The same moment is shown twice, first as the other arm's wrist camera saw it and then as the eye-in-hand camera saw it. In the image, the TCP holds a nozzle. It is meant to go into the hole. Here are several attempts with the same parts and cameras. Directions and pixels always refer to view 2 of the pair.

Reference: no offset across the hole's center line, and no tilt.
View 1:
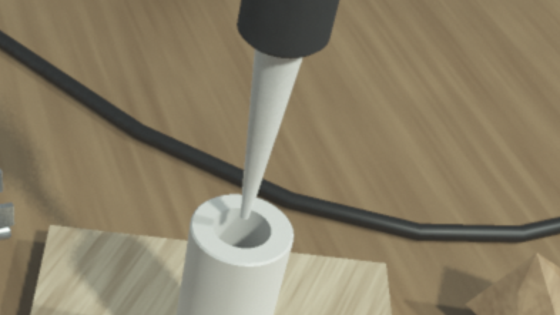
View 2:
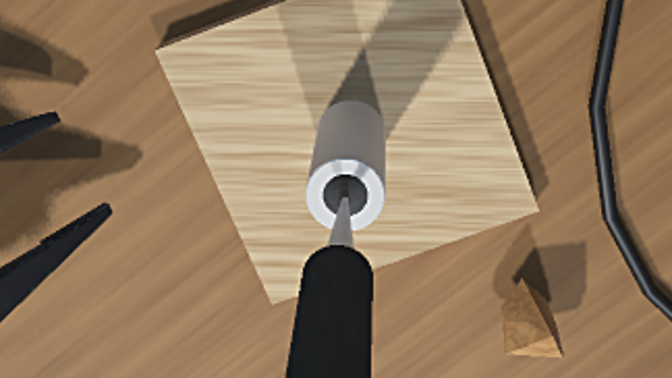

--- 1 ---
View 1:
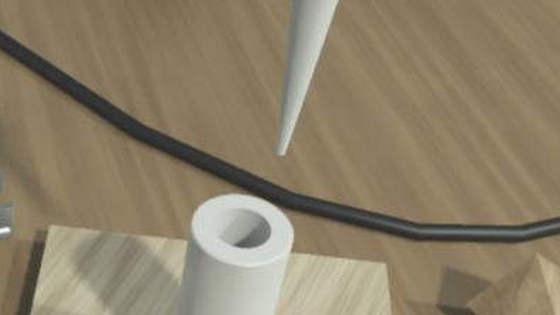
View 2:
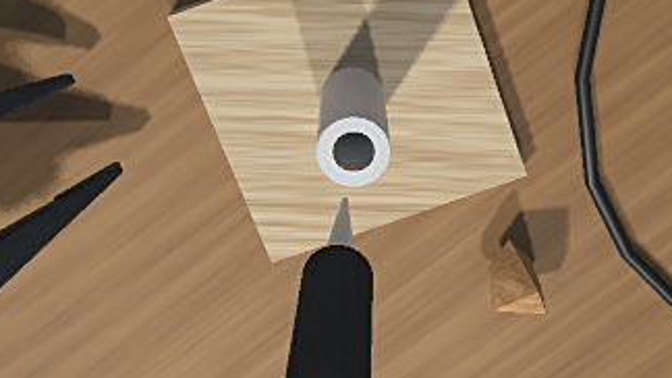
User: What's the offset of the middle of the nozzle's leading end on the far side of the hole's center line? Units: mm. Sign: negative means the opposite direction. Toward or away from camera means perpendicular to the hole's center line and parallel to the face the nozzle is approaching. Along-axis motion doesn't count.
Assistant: 4.4
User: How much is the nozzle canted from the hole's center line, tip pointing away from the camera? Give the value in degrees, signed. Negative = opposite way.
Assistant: 0
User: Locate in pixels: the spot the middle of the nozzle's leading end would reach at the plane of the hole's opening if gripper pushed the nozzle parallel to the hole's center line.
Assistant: (344, 167)
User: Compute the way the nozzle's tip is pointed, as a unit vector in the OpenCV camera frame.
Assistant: [0.00, -0.27, 0.96]

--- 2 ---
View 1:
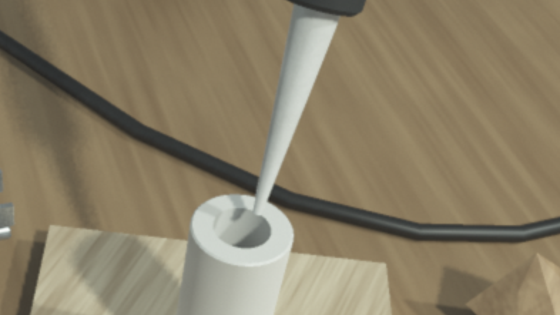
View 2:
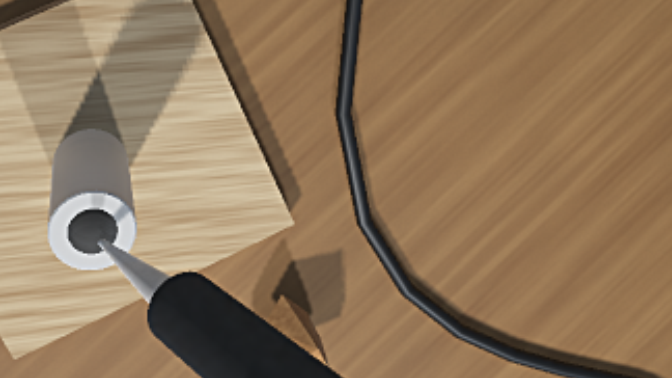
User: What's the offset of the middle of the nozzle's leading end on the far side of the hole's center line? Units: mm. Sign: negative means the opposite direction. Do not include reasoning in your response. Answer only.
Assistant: 1.7
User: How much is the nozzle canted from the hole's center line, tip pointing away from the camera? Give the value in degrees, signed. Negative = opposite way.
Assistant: 2
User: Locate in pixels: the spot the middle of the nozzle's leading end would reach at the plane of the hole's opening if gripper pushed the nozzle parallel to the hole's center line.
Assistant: (101, 237)
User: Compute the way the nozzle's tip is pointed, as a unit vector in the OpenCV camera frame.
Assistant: [-0.61, -0.19, 0.77]
